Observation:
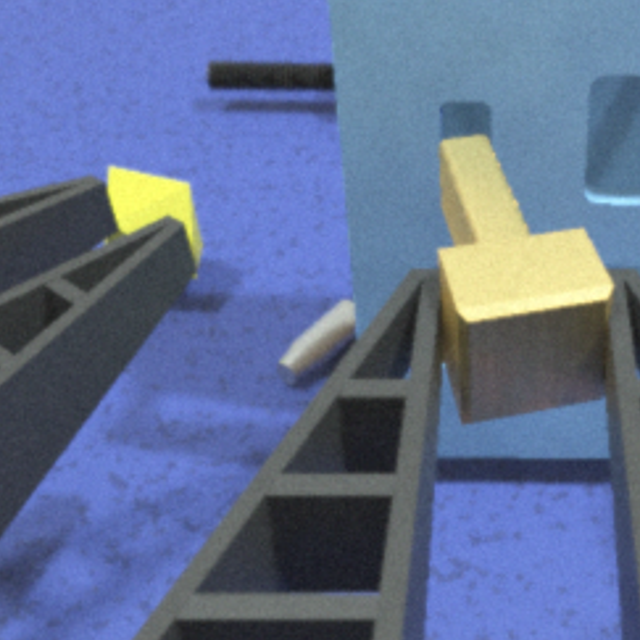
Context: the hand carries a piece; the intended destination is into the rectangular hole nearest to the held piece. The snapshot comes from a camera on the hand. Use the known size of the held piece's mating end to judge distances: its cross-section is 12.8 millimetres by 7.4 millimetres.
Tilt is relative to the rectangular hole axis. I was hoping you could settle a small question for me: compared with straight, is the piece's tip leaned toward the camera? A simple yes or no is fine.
Yes
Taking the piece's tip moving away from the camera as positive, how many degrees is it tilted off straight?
-1.6°
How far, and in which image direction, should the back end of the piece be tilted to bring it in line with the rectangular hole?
14.7° to the left
